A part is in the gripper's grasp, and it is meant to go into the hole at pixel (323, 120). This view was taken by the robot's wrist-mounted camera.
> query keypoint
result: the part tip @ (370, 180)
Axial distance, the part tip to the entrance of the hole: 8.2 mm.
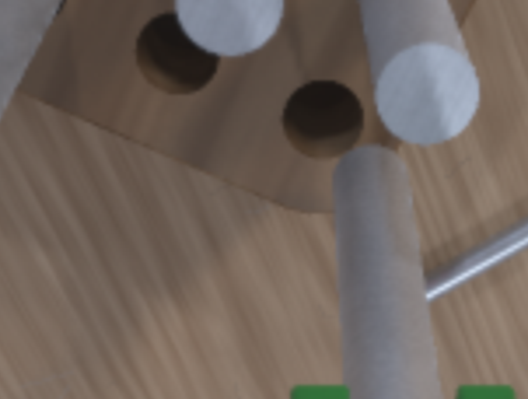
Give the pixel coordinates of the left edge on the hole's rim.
(282, 124)

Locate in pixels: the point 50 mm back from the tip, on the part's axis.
(388, 360)

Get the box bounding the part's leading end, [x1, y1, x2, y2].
[332, 145, 408, 214]

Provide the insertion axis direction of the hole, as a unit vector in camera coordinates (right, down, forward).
[-0.02, -0.51, 0.86]

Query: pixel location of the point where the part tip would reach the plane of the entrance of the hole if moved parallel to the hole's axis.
(367, 161)

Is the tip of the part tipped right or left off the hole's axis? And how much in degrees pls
right, 0.7 degrees

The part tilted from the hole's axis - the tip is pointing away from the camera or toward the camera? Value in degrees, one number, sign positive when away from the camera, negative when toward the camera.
-5.1

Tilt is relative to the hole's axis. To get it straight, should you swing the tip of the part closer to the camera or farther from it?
farther

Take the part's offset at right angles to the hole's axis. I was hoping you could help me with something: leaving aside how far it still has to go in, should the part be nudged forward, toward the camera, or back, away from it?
forward

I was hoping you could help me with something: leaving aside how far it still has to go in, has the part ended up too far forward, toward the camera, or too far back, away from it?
back

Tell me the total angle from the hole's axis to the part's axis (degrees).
5.2 degrees
